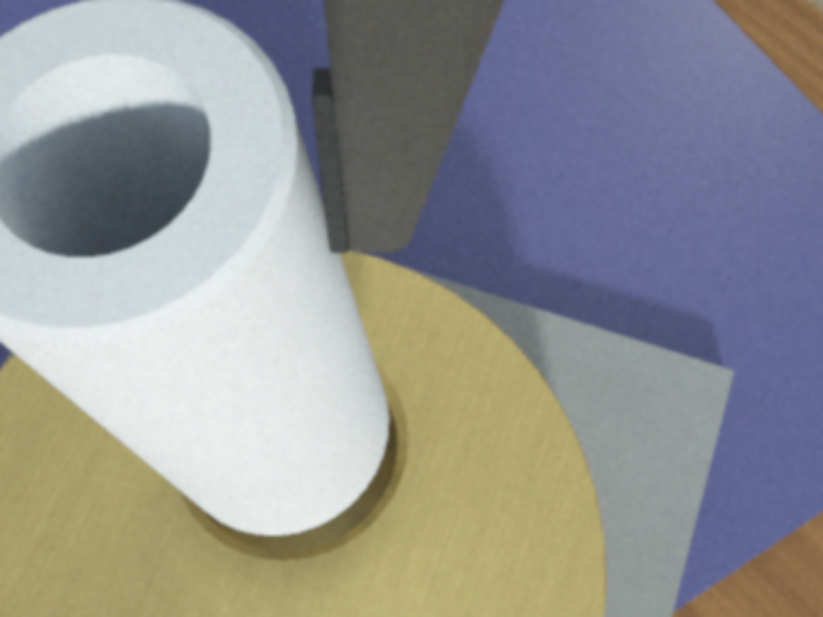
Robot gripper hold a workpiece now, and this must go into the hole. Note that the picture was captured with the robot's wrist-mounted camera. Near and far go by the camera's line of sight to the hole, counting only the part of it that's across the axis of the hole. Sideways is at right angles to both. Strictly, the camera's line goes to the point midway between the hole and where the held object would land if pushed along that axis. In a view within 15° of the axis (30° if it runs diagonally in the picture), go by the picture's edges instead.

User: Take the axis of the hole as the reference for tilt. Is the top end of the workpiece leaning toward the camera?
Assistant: Yes

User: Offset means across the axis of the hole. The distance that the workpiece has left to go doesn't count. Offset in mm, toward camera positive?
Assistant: 1.5 mm

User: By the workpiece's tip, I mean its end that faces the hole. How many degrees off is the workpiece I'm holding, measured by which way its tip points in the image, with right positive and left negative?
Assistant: 4°

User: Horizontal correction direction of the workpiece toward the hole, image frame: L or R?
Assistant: R

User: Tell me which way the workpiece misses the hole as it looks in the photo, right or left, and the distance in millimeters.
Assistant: Left, 0.7 millimeters
